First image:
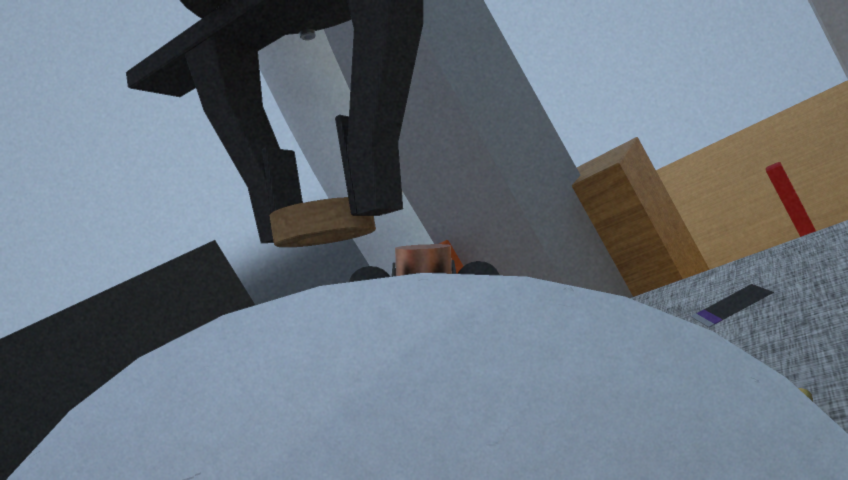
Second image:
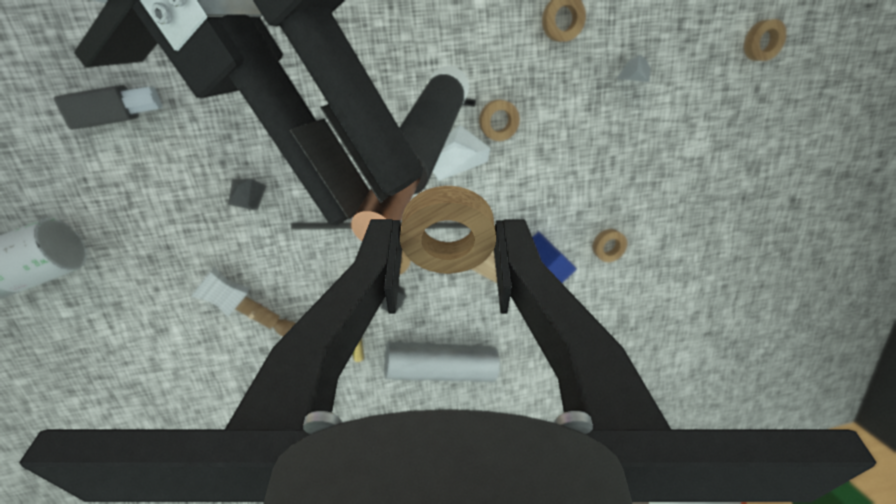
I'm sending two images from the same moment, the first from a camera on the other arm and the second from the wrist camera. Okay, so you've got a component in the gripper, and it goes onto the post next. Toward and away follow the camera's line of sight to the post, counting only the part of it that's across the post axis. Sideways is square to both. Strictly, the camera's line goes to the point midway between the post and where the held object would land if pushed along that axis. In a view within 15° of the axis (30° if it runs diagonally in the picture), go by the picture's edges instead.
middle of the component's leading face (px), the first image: (326,238)
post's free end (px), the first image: (422,246)
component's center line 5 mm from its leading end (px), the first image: (322,218)
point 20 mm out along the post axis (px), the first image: (418,162)
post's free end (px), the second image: (372,229)
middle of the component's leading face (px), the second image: (448,222)
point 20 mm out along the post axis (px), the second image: (348,274)
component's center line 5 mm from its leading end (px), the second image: (448,234)
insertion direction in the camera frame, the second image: [0.20, -0.64, 0.74]
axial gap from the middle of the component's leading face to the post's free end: 2.6 mm
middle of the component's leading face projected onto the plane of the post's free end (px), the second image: (449,217)
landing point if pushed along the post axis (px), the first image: (326,248)
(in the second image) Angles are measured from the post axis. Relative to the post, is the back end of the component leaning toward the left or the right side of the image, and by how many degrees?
Toward the right side, 12 degrees
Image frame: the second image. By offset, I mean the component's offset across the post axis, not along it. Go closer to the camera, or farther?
Farther.
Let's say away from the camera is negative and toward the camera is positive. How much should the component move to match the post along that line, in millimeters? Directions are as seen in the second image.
-16.4 mm
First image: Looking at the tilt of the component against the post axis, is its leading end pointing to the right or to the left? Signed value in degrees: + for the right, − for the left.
7
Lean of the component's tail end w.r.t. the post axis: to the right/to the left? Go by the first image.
left
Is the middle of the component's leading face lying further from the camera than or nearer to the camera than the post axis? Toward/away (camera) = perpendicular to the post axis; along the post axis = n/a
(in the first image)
further
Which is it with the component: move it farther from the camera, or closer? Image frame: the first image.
Move it closer to the camera, 9.2 mm.
